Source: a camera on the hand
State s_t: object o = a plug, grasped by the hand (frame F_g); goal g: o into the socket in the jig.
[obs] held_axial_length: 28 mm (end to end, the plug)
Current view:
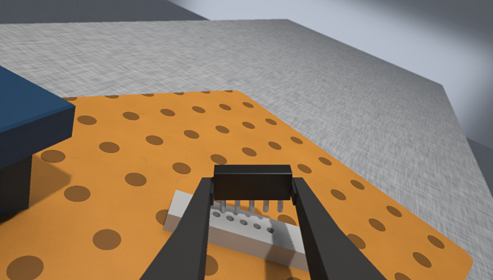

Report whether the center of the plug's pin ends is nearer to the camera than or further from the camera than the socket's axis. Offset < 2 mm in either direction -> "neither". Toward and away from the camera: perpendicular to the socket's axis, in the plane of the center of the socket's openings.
Further
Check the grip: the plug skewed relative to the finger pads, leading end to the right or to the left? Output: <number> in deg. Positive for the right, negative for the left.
0.0
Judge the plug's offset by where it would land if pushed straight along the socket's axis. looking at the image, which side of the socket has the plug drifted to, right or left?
right
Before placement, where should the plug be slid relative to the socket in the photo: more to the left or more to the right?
It should be slid more to the left.
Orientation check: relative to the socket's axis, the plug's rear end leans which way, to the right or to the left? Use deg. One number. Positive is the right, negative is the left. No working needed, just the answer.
-18.3
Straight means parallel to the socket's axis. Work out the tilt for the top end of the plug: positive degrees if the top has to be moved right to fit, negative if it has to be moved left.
+18.3°
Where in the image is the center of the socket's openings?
(243, 221)
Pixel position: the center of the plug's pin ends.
(251, 210)
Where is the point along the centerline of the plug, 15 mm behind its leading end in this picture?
(252, 188)
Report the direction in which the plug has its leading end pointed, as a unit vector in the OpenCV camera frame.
[0.00, 0.90, 0.43]
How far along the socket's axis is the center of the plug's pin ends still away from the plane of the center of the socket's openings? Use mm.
6 mm
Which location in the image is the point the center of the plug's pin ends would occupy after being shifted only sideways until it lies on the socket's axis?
(247, 214)
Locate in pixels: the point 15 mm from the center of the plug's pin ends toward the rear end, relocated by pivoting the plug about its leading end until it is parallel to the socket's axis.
(260, 190)
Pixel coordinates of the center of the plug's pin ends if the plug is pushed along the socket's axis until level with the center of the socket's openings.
(248, 218)
